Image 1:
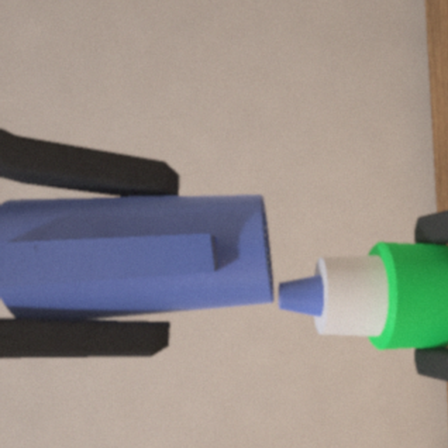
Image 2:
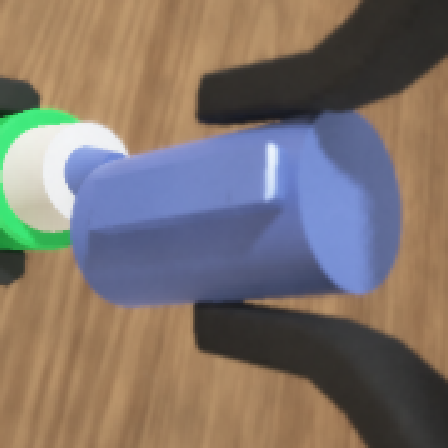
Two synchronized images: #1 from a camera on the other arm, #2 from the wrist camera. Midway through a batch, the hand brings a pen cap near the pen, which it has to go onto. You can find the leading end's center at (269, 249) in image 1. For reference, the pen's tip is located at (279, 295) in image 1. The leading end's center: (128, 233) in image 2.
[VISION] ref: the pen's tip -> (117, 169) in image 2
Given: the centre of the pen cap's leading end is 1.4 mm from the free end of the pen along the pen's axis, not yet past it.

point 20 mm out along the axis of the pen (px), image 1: (125, 295)
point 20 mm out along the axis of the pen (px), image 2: (230, 154)
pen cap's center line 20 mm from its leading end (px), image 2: (263, 213)
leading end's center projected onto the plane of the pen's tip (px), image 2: (121, 233)
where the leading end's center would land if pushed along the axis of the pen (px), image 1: (278, 249)
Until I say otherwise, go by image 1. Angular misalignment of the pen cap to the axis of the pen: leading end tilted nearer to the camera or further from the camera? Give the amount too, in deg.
7° nearer
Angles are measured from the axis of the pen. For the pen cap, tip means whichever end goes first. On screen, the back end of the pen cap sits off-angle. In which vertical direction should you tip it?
Up
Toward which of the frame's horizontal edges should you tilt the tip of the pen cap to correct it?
Toward the bottom edge
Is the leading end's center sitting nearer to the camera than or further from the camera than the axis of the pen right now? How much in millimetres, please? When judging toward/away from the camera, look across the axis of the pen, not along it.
1.6 mm further
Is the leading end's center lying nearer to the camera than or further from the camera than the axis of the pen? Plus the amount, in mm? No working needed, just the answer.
1.6 mm further
